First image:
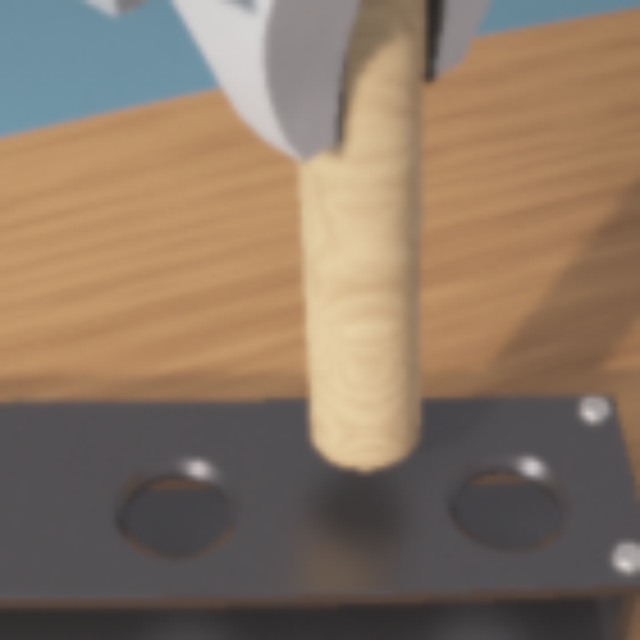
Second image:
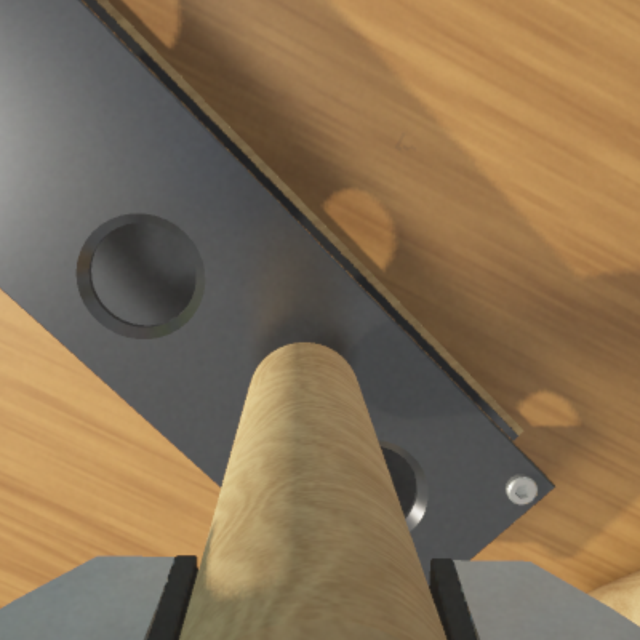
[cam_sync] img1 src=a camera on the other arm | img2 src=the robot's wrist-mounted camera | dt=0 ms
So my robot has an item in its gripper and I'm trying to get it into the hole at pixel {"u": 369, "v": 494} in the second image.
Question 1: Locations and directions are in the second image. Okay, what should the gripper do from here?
Tilt the item's back end 5 degrees further from the camera, pivoting on its tip. Shift the item 0.0103 m to the right and 0.0276 m further from the camera. Then guide it straight in.
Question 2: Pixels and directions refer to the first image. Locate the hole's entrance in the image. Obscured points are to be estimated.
(509, 502)
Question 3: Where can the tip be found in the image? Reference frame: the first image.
(366, 437)
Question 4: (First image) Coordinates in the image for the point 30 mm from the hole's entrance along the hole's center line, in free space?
(529, 397)
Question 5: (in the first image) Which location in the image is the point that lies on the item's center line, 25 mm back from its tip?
(363, 338)
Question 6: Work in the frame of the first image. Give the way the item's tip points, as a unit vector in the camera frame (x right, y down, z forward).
[-0.03, 0.75, 0.66]
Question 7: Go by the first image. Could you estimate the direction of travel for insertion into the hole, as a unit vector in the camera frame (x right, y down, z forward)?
[-0.11, 0.71, 0.70]
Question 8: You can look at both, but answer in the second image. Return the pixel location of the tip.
(304, 394)
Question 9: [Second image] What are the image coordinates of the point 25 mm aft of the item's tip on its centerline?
(305, 432)
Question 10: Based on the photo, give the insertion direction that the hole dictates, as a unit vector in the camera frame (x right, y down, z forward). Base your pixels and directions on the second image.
[-0.04, -0.23, 0.97]
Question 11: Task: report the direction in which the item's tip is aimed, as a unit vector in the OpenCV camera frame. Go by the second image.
[-0.04, -0.14, 0.99]
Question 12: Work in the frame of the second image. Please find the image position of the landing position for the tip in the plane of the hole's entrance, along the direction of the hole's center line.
(303, 377)
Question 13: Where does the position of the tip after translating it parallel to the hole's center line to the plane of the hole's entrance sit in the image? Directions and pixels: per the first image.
(363, 472)
